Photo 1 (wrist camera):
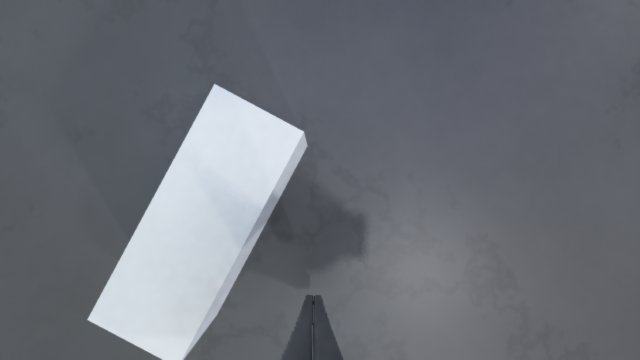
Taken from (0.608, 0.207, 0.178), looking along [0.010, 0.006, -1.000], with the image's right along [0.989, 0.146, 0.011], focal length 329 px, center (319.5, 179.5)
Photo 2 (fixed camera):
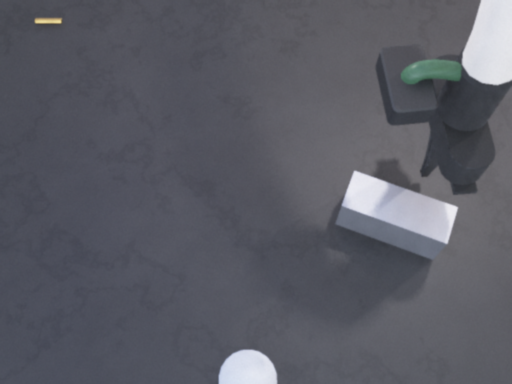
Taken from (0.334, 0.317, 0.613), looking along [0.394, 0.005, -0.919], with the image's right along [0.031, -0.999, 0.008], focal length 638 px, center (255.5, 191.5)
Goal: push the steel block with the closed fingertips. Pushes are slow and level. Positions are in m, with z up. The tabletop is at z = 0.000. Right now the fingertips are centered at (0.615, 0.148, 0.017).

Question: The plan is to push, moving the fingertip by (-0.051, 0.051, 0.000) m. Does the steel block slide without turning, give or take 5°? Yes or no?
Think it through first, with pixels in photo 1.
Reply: The push goes from (313, 301) to (225, 183).
In photo 1, it goes mostly up.
The center of mass is at (216, 218). Projected to the push's height, it's at (221, 216).
The push's line passes right of the center of mass.
Pushing up, right of the center of mass, turns it counterclockwise.
Answer: No
